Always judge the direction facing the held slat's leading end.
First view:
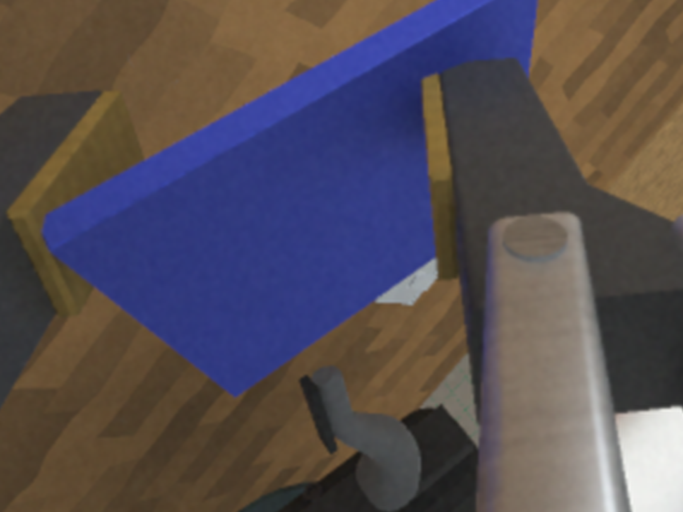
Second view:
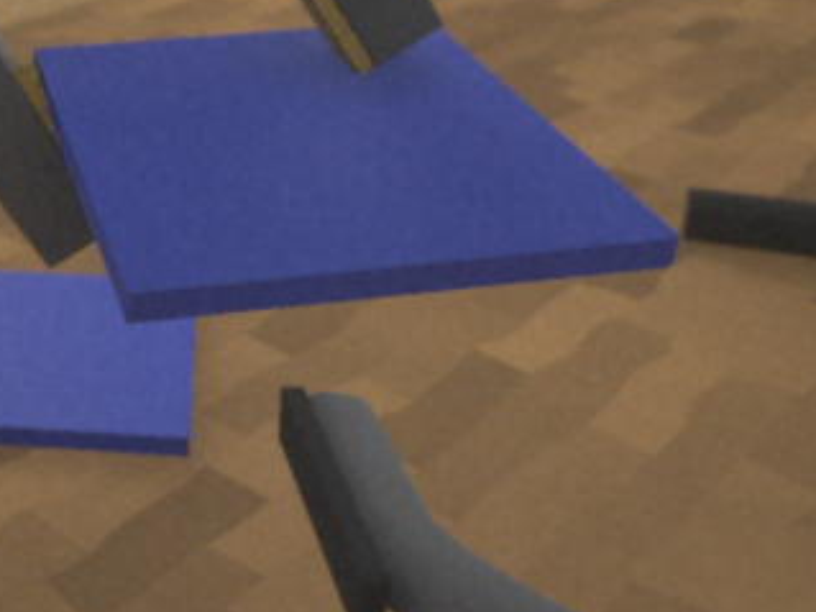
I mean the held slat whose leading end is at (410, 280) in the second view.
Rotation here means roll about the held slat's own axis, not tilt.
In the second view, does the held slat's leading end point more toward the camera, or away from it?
Toward

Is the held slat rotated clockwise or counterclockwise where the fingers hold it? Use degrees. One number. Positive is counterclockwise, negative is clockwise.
-32
